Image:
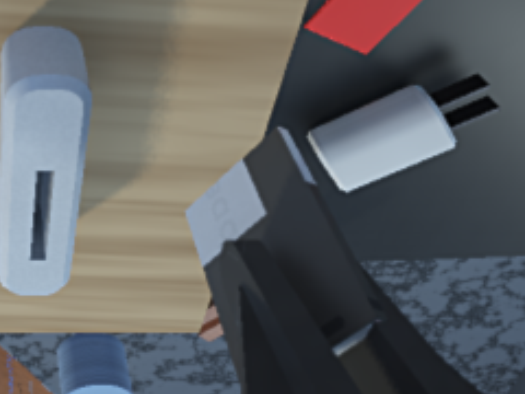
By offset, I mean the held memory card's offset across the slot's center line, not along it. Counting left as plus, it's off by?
-34 mm
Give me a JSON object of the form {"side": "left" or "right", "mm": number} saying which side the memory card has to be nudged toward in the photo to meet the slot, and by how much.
{"side": "left", "mm": 34}
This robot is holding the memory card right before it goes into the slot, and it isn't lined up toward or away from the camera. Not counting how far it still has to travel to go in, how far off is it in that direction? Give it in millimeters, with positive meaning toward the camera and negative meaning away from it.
+3 mm
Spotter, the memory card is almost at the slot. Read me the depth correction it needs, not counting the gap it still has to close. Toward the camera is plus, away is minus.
-3 mm
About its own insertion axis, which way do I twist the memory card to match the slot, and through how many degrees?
Counterclockwise, through 28 degrees.
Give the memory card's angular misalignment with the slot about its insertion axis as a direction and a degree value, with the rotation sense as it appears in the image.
clockwise 28 deg
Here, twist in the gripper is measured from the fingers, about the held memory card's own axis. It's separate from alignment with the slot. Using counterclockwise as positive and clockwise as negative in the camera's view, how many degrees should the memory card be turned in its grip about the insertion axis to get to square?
+28°
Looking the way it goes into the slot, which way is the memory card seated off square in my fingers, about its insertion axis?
Clockwise
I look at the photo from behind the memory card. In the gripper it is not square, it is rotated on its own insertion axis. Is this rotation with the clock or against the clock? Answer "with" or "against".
with
